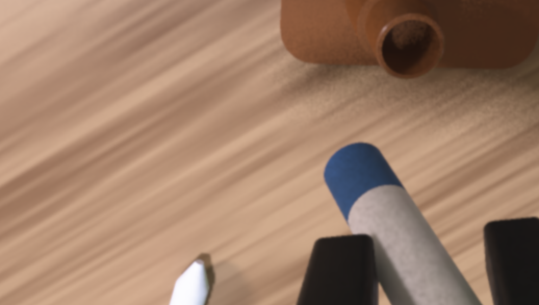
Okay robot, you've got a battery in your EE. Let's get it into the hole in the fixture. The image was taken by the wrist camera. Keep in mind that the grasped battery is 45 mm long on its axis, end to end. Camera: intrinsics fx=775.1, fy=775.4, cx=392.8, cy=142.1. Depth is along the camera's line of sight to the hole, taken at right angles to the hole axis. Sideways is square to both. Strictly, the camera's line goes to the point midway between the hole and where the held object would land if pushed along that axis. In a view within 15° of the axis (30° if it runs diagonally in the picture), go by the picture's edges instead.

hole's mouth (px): (410, 47)
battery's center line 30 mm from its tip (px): (427, 291)
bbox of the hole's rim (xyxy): [381, 19, 439, 74]
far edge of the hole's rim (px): (420, 72)
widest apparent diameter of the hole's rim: 60 px
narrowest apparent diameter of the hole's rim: 53 px
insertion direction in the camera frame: [-0.20, -0.49, 0.85]
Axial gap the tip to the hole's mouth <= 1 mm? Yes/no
no
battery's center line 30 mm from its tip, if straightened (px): (388, 283)
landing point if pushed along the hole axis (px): (322, 63)
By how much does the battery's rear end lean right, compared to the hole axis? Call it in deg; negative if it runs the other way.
8.2
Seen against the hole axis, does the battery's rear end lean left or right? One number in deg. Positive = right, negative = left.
8.2
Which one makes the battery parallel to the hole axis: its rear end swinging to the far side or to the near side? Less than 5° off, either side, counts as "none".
near side
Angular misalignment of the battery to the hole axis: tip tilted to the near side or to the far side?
near side
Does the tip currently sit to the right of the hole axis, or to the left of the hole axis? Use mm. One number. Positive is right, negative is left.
-19
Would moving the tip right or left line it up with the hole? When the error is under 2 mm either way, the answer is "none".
right
